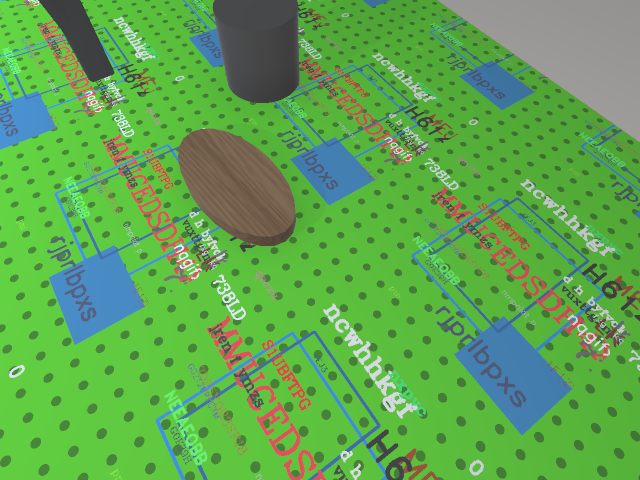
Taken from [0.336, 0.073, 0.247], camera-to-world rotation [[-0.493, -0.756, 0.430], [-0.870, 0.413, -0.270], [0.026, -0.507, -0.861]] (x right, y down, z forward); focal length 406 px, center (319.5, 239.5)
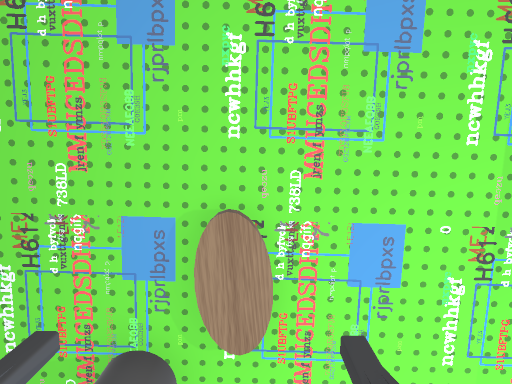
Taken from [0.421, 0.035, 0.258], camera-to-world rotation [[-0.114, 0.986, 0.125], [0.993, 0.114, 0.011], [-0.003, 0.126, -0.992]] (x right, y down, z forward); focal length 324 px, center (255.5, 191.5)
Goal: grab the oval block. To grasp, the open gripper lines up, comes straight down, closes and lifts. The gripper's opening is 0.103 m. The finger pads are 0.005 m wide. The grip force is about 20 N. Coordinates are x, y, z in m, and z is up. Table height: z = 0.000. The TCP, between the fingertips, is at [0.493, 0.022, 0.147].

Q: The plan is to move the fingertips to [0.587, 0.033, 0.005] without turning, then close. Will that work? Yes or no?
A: No
